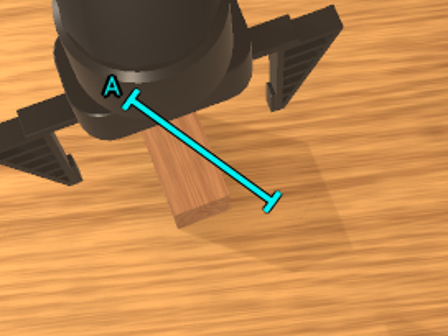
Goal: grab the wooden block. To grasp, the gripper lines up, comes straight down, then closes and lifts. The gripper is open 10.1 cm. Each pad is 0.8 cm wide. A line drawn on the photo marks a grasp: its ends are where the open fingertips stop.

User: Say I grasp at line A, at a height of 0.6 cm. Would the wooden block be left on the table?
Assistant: Yes
